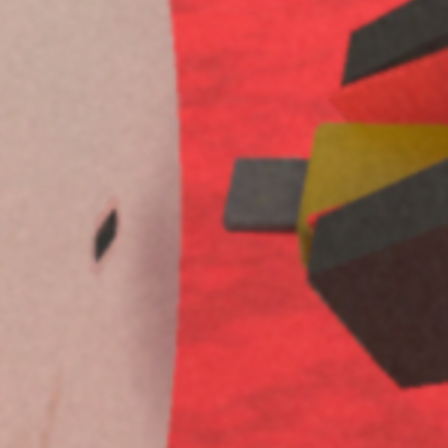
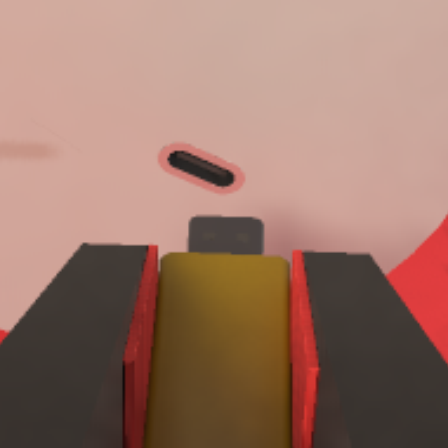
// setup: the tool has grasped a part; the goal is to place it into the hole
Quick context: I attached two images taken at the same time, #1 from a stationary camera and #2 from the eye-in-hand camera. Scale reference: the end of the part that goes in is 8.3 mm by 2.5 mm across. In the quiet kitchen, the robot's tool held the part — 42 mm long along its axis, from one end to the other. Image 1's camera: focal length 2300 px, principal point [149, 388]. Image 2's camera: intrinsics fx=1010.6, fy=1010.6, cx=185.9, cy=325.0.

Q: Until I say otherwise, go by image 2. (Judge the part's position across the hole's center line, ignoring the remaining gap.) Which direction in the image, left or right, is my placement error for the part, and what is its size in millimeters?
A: Right, 3.2 mm

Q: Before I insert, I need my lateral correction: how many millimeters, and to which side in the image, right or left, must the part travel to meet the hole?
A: 3.2 mm, left

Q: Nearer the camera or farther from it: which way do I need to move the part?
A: Farther from it.

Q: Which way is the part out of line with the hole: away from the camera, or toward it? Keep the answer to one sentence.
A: It is out of line toward the camera.

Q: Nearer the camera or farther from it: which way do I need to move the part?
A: Farther from it.

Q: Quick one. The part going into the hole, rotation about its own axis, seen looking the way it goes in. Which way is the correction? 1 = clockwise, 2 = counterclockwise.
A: 1

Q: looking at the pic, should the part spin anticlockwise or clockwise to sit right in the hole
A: clockwise

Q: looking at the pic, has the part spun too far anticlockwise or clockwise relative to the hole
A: anticlockwise
